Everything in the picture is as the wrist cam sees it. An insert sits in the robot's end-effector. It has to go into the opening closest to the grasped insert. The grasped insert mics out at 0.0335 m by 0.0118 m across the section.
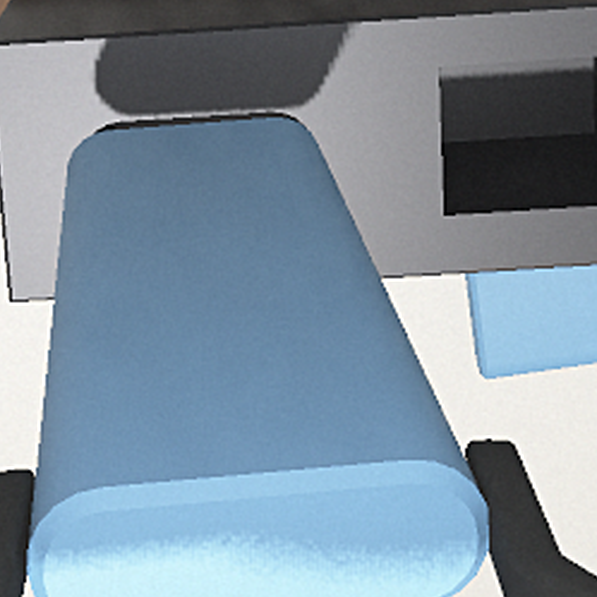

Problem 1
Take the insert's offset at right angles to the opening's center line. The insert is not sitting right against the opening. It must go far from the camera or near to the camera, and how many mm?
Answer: Far from the camera, by 5.4 mm.

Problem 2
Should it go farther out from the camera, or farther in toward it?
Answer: Farther out from the camera, 5.4 mm.

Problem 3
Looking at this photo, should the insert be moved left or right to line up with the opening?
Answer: It should be moved right.

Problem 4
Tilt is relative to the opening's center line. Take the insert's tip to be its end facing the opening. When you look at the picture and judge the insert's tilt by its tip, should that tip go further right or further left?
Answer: The tip should go further right.
